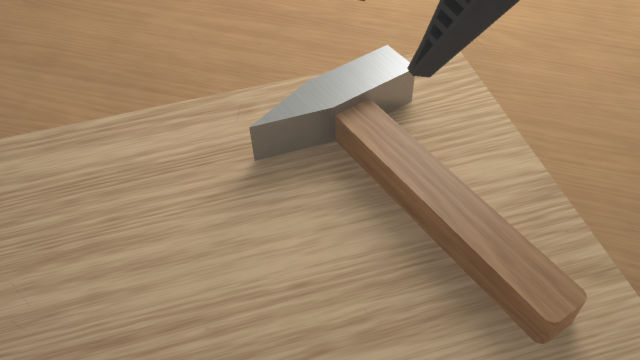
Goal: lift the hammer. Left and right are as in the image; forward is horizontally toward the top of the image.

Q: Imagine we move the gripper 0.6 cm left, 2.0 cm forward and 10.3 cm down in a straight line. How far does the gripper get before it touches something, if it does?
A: About 6.4 cm
